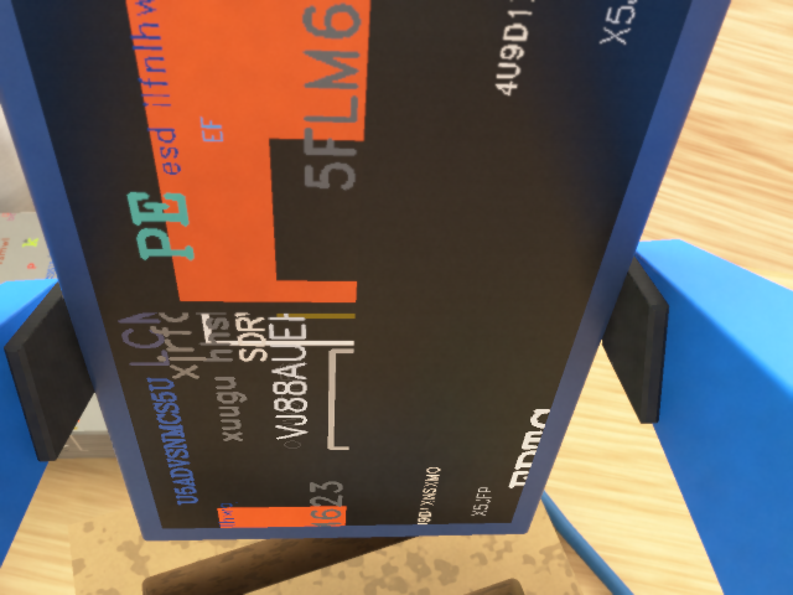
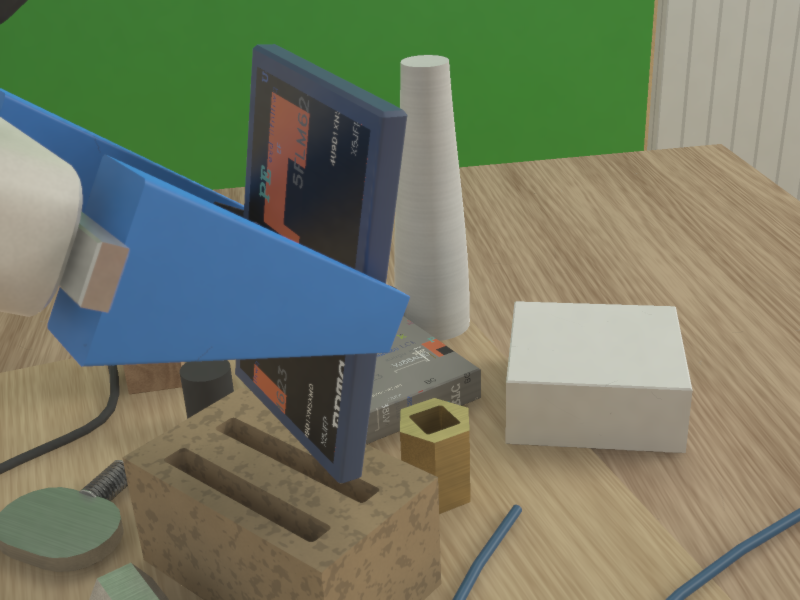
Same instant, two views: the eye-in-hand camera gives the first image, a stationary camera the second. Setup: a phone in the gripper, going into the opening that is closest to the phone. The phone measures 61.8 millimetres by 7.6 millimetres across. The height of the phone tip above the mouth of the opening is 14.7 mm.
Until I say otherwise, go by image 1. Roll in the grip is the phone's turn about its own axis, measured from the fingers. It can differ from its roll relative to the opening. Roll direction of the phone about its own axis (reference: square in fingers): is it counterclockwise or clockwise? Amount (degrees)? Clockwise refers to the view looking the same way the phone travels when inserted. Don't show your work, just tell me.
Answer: 1° counterclockwise
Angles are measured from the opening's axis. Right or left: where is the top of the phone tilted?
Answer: right
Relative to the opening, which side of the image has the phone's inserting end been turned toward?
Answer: Left
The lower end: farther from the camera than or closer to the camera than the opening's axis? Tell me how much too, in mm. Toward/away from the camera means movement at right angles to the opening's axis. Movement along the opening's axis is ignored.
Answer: 2 mm closer
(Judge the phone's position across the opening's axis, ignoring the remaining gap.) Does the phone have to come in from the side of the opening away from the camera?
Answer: No
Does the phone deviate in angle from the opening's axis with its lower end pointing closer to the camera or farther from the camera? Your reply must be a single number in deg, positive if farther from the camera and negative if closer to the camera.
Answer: -7
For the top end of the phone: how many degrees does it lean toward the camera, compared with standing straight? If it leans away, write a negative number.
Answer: -7°
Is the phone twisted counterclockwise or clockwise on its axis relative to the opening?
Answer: clockwise
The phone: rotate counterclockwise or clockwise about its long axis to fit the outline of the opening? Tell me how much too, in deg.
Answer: 16° counterclockwise
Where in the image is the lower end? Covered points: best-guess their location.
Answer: (339, 519)
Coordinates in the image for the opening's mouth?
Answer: (319, 545)
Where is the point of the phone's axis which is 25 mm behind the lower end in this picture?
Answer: (342, 433)
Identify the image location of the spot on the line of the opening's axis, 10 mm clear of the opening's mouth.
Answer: (314, 526)
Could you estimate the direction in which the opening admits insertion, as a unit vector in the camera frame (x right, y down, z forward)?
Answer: [0.00, 0.56, 0.83]
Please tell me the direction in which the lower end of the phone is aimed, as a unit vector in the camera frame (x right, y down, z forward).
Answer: [-0.07, 0.68, 0.73]
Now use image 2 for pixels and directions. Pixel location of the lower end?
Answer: (293, 424)
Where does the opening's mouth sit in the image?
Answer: (293, 457)
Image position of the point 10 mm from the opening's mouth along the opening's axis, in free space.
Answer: (290, 429)
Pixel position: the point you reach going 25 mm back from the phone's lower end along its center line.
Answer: (300, 349)
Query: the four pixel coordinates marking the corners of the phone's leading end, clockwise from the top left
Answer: (238, 376), (253, 372), (357, 478), (340, 484)
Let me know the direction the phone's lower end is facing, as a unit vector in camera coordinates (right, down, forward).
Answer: [-0.12, 0.89, 0.44]
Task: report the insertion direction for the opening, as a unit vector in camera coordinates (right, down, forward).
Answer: [0.04, 0.89, 0.46]
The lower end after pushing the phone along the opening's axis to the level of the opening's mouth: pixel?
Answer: (298, 465)
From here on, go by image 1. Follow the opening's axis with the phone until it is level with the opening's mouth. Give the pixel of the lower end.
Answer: (344, 548)
